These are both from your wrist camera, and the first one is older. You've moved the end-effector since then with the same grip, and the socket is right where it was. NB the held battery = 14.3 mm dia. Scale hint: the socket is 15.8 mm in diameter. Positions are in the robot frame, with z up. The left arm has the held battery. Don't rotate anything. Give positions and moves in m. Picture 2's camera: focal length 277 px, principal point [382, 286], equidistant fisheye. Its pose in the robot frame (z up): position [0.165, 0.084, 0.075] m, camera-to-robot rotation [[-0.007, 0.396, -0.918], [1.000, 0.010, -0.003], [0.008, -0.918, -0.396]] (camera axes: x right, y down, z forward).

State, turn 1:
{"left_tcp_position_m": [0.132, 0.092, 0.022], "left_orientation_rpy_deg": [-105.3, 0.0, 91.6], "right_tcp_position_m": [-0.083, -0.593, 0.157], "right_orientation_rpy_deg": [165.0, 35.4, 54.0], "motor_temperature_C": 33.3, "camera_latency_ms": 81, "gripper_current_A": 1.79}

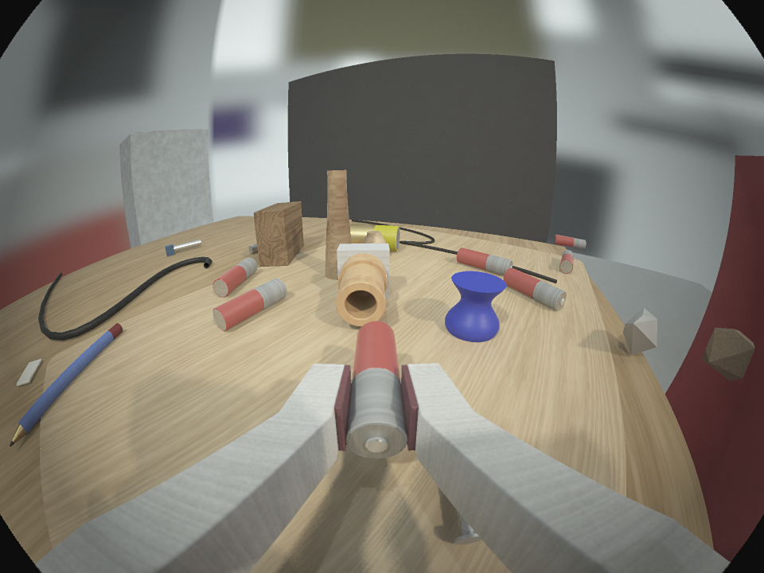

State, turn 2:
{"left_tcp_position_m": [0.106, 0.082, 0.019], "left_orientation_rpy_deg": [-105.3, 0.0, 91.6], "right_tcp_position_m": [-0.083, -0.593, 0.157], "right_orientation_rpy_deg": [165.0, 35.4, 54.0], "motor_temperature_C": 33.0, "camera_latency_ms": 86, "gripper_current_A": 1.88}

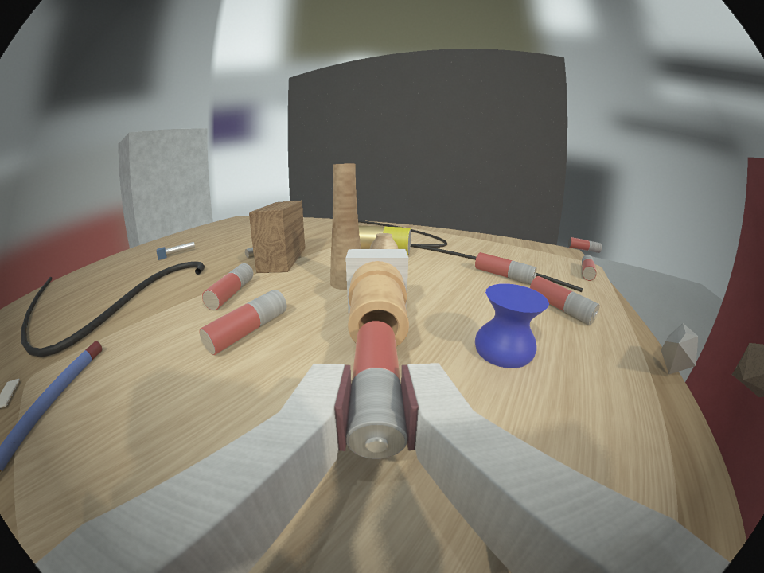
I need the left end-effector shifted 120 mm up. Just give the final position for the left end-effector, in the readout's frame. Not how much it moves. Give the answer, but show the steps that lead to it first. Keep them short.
Now at [0.106, 0.082, 0.019]
Move by [0.000, 0.000, 0.120]
x: 0.106 + 0.000 = 0.106
y: 0.082 + 0.000 = 0.082
z: 0.019 + 0.120 = 0.139
=> [0.106, 0.082, 0.139]
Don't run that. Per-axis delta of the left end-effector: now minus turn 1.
[-0.026, -0.010, -0.003]
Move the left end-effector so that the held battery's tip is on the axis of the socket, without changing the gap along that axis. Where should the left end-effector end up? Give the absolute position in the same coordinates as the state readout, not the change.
[0.106, 0.083, 0.019]
